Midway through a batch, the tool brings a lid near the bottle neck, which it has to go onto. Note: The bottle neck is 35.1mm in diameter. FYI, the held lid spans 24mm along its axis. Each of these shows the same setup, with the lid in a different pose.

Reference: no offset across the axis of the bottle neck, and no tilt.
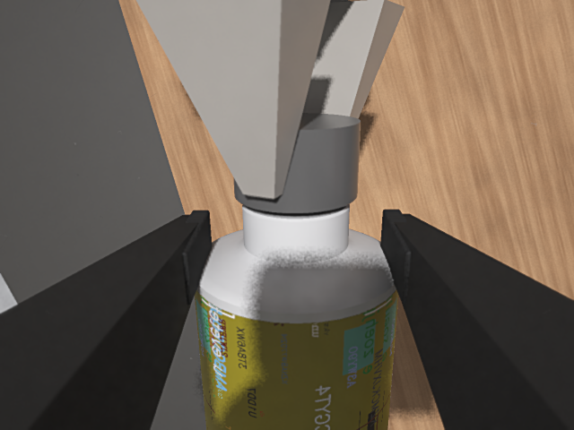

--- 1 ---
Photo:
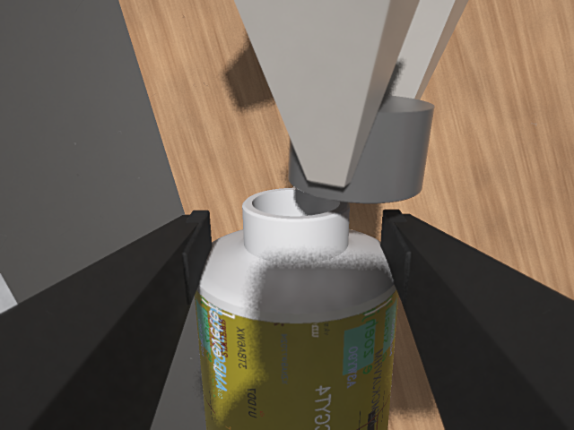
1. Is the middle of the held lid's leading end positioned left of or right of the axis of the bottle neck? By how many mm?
right, 18 mm
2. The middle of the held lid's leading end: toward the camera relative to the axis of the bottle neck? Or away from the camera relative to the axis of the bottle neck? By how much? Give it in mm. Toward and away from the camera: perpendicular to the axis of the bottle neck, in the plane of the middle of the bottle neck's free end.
toward, 8 mm
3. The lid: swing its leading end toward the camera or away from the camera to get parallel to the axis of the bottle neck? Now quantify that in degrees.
toward, 2.3°
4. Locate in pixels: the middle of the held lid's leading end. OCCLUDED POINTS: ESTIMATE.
(354, 181)
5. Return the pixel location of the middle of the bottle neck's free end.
(295, 201)
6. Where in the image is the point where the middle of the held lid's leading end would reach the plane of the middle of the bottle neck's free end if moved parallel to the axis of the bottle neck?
(352, 210)

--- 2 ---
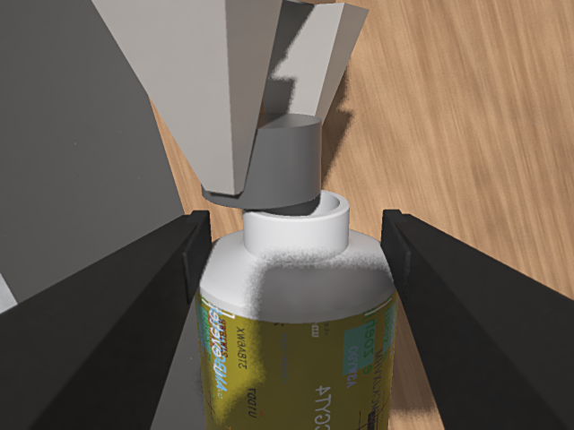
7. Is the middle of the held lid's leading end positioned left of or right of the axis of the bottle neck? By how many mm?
left, 11 mm
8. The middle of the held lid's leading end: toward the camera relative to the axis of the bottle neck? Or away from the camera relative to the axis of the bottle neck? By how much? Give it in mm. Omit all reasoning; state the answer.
away, 5 mm
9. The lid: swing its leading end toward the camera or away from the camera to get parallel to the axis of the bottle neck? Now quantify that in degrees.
0.0°
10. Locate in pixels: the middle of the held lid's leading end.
(261, 190)
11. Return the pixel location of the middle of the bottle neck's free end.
(295, 201)
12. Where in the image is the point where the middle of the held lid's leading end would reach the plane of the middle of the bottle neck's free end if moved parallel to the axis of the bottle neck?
(261, 197)
